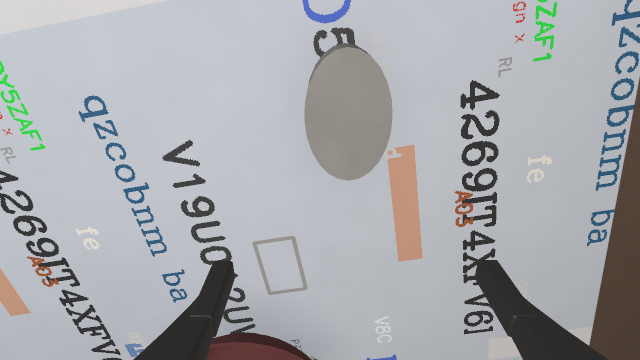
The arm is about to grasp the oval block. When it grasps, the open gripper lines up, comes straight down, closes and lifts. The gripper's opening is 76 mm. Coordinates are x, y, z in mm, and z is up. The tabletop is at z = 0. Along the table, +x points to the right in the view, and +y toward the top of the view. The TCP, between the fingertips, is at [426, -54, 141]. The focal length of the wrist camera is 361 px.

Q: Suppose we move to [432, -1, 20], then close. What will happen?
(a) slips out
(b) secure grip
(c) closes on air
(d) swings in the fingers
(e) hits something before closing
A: a

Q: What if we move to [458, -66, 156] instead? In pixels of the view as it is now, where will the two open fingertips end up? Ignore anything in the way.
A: [336, 334] and [597, 333]

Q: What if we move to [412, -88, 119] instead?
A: [222, 300] and [406, 299]

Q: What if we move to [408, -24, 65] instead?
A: [226, 114] and [387, 114]

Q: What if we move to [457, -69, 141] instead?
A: [333, 307] and [561, 306]

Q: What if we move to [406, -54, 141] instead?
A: [170, 269] and [411, 268]

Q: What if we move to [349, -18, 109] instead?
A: [27, 128] and [240, 126]
